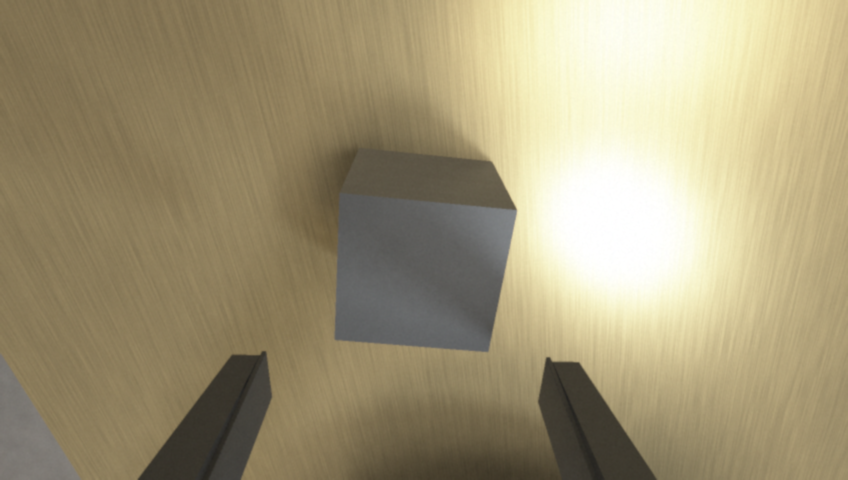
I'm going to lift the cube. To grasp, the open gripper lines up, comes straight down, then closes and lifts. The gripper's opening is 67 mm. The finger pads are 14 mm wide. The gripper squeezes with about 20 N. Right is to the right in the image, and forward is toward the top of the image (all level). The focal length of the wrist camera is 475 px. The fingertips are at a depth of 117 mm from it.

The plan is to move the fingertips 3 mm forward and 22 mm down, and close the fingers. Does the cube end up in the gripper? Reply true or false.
true

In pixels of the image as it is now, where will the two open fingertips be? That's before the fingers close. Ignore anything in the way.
(290, 314) and (525, 320)

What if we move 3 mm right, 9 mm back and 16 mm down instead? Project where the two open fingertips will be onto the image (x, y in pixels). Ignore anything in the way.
(301, 359) and (536, 364)

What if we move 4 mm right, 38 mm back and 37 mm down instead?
(326, 389) and (517, 392)

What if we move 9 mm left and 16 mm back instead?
(243, 422) and (500, 426)
